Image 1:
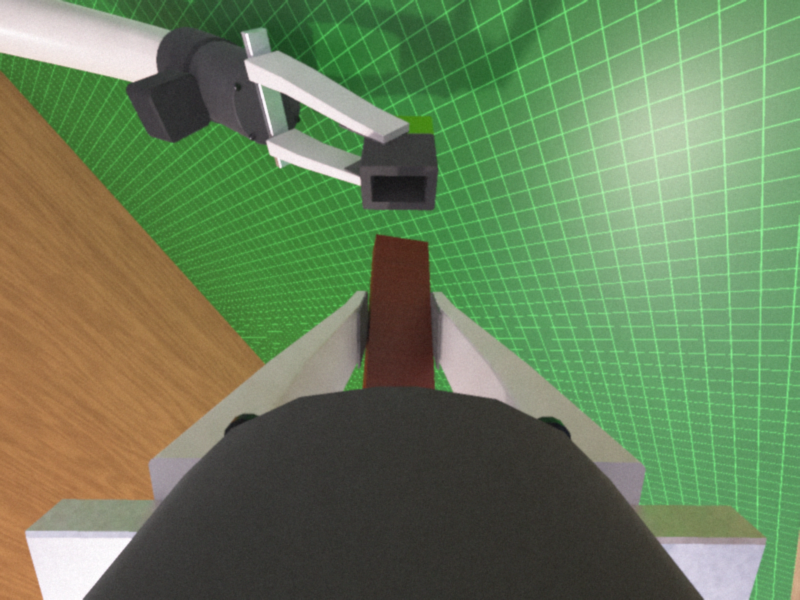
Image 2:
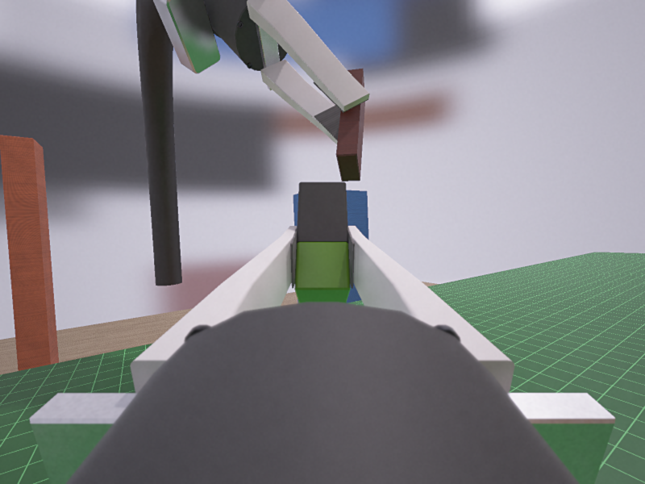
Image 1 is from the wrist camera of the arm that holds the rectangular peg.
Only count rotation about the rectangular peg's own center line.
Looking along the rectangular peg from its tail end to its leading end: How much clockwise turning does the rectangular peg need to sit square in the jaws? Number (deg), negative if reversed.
-11

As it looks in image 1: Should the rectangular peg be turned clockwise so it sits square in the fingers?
no

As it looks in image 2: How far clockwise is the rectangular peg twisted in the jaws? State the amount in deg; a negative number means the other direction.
-11
